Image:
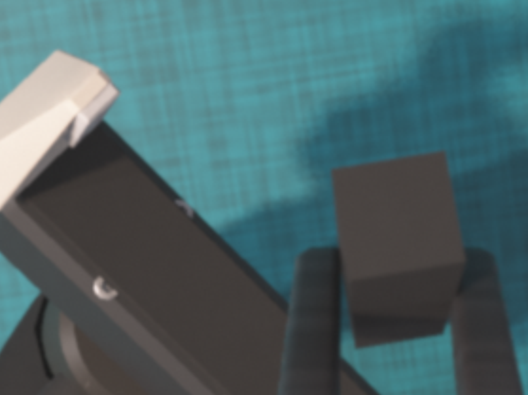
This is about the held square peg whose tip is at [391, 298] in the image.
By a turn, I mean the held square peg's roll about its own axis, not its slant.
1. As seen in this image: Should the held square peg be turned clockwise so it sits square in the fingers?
yes
